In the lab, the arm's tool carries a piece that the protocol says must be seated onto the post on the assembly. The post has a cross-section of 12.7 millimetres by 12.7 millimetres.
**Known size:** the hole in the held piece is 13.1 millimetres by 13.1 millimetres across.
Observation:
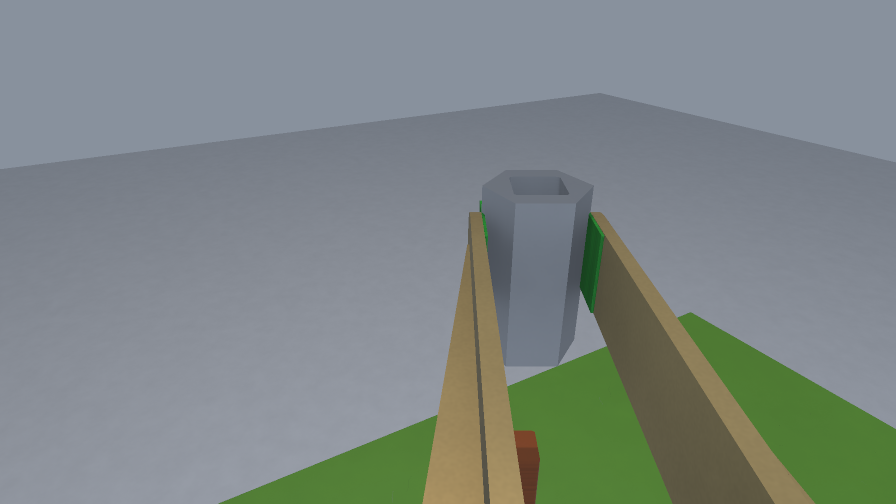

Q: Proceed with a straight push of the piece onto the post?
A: Yes. It's lined up and straight, so slide it straight on.
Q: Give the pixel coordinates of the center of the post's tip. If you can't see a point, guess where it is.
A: (517, 445)
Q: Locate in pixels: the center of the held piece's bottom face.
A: (525, 340)
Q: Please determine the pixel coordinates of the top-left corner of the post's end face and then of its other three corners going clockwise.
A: (495, 430), (534, 430), (540, 461), (499, 461)
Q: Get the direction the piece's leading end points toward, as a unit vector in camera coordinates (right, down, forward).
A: [0.00, 0.89, 0.45]
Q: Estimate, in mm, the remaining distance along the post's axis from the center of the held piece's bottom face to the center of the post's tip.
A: 41 mm
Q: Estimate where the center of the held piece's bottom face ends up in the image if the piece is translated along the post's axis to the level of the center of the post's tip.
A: (517, 445)
